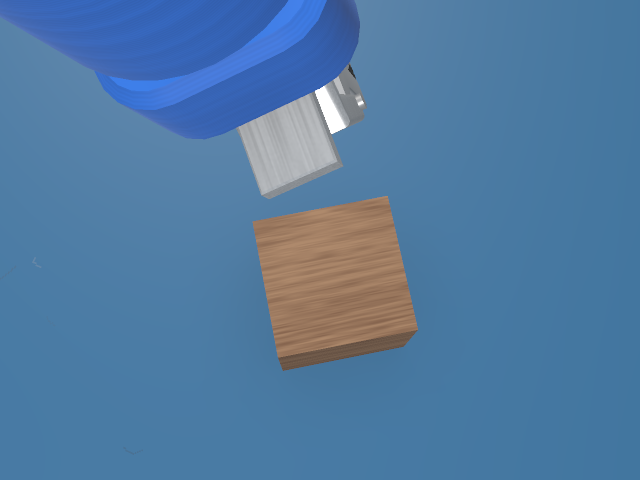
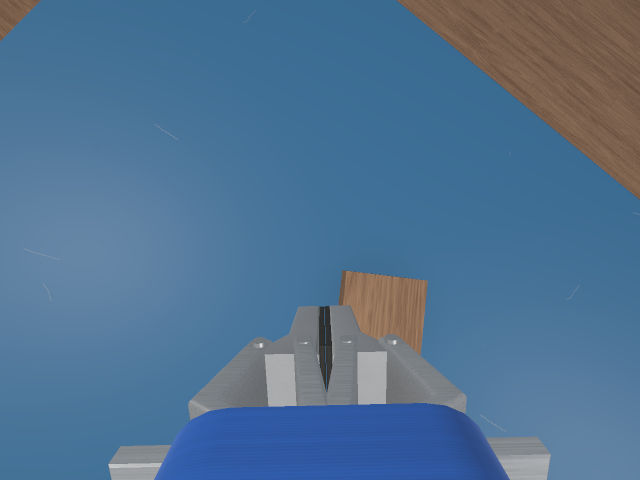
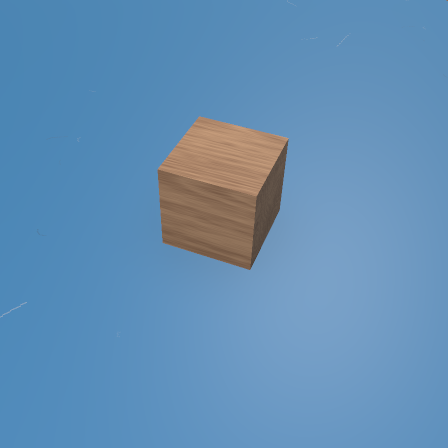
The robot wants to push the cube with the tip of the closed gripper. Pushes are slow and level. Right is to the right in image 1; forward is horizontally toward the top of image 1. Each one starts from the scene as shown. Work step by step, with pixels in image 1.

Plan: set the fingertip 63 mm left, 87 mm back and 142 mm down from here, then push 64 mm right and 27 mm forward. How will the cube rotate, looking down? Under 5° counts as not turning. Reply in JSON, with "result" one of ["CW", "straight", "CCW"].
Center of mass: (332, 287)
Path: (179, 396) to (320, 336)
Looking along the push, its line passes 15 mm right of the center of mass.
Pushing on the right turns it counterclockwise.
Answer: {"result": "CCW"}

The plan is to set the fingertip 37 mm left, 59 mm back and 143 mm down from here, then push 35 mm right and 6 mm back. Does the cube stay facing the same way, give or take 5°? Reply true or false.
Center of mass: (332, 287)
Path: (239, 334) to (315, 347)
Looking along the push, its line passes 24 mm right of the center of mass.
Pushing on the right turns it counterclockwise.
Answer: false
